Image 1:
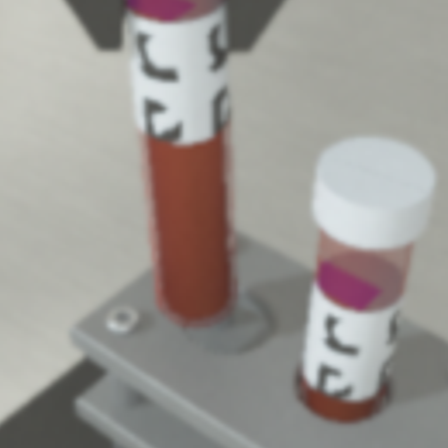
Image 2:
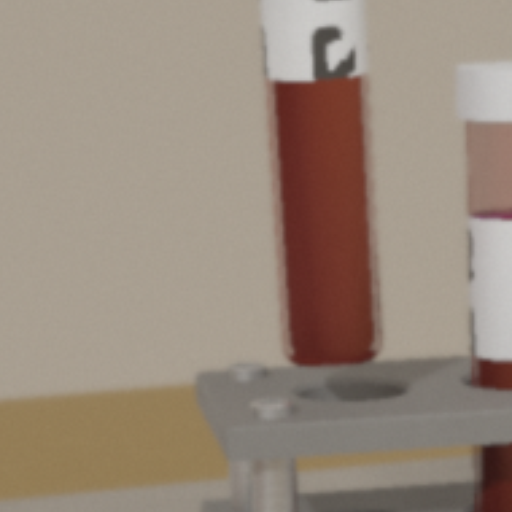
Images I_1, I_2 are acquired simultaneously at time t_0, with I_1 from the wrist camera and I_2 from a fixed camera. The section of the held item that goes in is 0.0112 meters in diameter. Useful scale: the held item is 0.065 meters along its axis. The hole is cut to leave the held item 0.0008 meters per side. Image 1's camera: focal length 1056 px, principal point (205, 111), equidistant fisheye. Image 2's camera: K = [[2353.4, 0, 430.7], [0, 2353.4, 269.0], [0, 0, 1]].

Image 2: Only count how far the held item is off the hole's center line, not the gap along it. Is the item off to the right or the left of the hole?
It's off to the left.
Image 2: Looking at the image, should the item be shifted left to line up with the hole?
No
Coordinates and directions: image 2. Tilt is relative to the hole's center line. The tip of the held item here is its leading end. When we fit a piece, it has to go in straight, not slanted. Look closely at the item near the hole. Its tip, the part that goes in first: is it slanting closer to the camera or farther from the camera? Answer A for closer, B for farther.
B
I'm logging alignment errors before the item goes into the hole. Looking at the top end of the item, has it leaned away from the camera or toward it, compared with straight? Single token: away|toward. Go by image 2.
toward
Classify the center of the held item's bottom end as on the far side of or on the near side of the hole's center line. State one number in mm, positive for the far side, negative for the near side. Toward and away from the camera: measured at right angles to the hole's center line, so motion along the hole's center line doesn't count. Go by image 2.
-4
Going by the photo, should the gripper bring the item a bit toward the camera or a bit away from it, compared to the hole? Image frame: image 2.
A bit away from the camera, 4 mm.
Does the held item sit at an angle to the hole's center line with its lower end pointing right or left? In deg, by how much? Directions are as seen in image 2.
2° right
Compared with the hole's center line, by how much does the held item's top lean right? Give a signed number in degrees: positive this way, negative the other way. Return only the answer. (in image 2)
-2
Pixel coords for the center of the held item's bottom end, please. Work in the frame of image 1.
(197, 301)
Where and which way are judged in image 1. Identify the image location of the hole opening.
(230, 318)
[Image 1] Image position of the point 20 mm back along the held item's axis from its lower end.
(189, 190)
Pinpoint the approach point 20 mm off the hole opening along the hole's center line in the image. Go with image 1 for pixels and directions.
(235, 210)
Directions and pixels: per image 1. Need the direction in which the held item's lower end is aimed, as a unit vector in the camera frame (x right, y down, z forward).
[0.05, 0.82, 0.58]
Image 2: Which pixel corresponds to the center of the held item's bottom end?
(333, 356)
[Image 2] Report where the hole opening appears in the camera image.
(352, 389)
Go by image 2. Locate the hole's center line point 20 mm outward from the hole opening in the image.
(347, 214)
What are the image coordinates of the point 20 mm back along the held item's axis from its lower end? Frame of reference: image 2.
(322, 179)
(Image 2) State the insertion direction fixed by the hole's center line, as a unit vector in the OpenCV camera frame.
[0.02, 0.99, 0.15]
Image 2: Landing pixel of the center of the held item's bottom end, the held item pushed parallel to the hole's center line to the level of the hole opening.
(334, 397)
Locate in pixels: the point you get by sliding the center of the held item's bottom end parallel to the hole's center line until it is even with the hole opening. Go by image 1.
(196, 325)
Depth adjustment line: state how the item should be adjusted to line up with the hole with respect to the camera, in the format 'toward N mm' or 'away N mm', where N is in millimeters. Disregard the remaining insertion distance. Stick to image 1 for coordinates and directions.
away 2 mm
